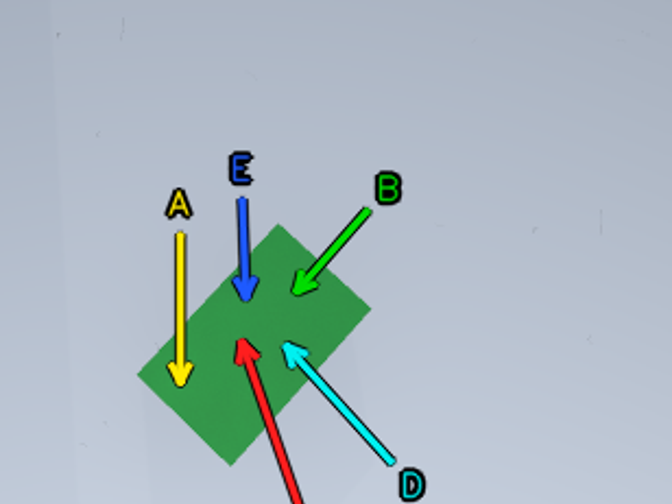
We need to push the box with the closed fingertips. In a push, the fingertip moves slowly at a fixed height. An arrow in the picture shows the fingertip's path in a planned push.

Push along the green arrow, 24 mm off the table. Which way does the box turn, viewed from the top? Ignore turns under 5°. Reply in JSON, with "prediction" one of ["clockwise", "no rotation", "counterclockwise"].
{"prediction": "no rotation"}
